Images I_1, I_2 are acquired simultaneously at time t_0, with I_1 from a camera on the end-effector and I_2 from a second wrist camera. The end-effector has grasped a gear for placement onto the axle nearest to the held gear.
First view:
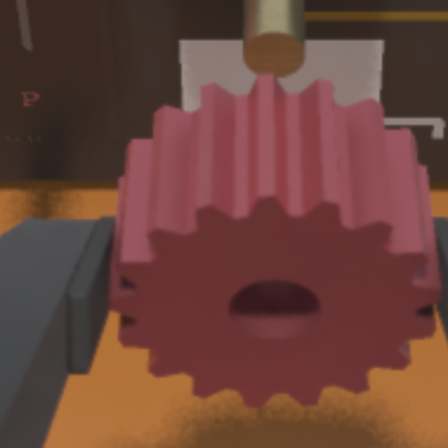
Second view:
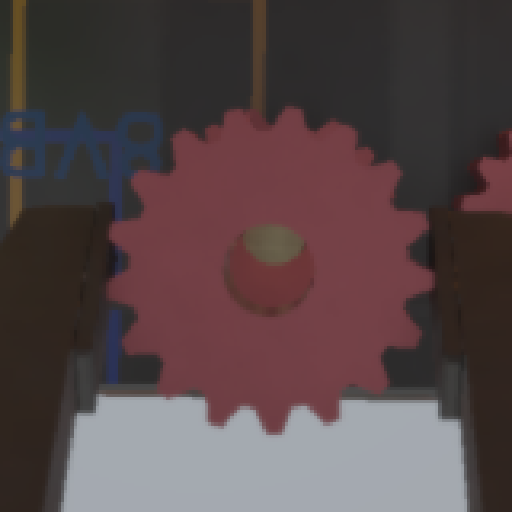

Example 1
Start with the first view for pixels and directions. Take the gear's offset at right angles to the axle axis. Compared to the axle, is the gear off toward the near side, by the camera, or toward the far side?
Toward the near side, 2.5 mm.
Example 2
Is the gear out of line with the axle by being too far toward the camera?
Yes
